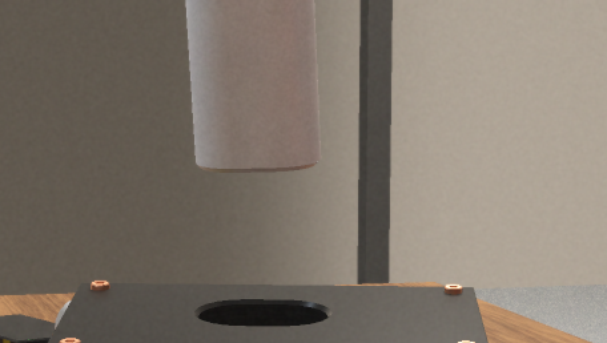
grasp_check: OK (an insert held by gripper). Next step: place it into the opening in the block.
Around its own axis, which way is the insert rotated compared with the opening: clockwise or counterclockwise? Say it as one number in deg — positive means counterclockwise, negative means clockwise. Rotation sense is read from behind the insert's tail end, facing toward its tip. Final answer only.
-0.8
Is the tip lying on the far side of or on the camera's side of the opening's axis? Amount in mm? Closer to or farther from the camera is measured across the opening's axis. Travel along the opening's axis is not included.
far side, 10.1 mm
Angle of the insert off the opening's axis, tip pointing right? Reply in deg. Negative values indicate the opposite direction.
2.7
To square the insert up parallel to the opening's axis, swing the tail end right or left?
right
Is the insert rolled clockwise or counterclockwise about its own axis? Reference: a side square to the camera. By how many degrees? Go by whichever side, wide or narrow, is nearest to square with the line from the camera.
clockwise, 3.9°
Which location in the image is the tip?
(258, 165)
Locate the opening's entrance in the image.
(263, 312)
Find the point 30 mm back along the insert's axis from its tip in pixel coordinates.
(252, 37)
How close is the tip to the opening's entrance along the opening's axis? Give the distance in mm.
33.4 mm
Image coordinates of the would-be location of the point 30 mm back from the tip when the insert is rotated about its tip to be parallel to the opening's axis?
(258, 37)
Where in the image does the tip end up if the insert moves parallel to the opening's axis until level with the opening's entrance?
(259, 301)
